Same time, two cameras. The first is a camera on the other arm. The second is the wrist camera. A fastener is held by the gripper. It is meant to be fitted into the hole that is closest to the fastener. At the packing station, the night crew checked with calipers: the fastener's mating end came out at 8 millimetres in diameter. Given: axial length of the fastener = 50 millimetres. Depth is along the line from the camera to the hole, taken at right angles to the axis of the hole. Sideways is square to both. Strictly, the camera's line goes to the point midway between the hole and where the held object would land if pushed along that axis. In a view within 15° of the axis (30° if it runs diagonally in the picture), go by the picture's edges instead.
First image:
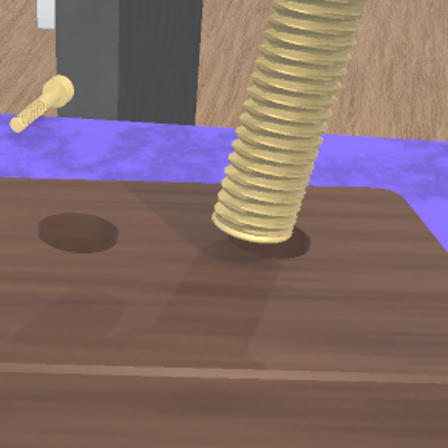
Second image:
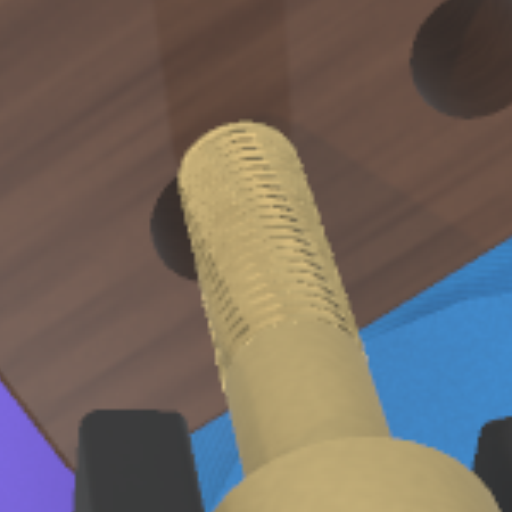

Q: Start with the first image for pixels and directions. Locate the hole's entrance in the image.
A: (268, 237)
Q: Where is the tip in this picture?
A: (250, 227)
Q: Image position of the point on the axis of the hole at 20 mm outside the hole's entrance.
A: (318, 41)
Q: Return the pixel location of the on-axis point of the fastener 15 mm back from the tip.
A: (297, 74)
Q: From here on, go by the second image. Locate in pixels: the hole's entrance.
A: (214, 223)
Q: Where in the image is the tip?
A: (239, 175)
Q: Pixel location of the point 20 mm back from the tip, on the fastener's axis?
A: (283, 336)
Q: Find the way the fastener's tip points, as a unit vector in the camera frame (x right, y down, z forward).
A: [0.01, -0.59, 0.80]
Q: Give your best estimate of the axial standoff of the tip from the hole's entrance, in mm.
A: 2.7
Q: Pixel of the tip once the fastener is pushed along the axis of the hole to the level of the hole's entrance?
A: (232, 160)
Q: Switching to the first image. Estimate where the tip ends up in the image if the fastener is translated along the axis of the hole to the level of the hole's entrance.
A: (244, 251)
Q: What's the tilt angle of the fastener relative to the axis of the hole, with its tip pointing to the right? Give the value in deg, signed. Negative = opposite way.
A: -3.2
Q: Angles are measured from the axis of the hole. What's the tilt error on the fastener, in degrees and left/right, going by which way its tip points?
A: 3.2° left
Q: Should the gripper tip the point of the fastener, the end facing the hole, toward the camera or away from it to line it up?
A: Away from it
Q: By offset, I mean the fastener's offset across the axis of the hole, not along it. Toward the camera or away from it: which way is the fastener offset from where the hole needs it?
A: Toward
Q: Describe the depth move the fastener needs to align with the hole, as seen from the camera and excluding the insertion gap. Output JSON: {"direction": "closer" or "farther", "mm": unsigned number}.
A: {"direction": "farther", "mm": 4.0}
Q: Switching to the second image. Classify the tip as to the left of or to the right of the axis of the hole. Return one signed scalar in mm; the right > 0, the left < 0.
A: 2.6
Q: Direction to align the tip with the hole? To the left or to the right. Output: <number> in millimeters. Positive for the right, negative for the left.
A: -2.6
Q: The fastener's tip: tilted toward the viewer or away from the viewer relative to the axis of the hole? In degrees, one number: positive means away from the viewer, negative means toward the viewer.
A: -5.0
